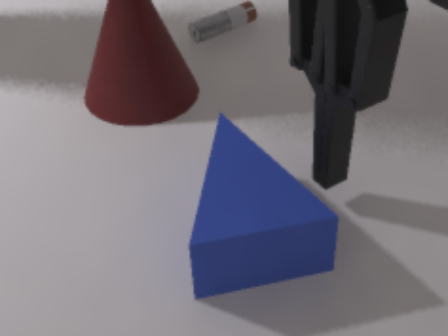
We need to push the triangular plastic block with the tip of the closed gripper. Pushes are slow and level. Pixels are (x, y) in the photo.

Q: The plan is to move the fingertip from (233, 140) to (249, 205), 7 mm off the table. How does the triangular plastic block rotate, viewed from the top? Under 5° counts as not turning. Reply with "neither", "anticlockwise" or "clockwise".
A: anticlockwise
